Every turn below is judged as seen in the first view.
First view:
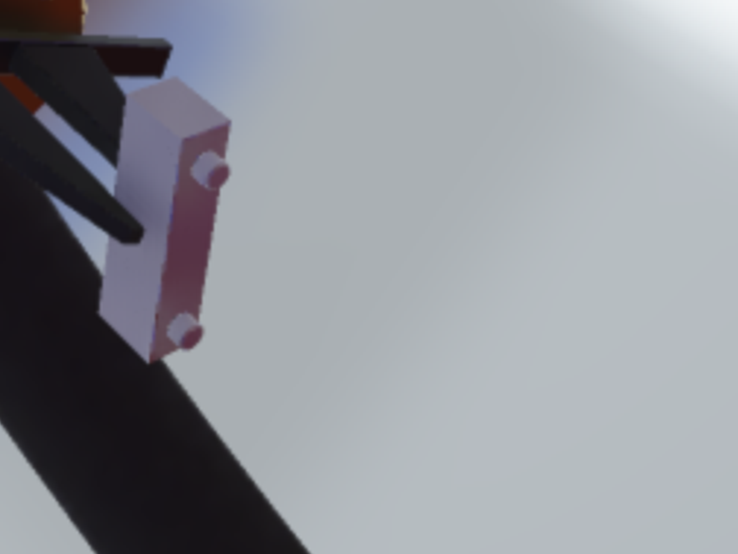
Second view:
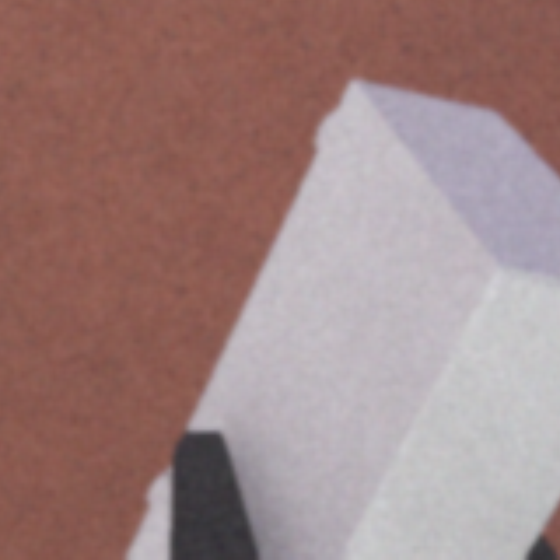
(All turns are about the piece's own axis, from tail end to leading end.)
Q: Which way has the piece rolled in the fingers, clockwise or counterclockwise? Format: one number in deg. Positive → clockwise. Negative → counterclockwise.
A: -17
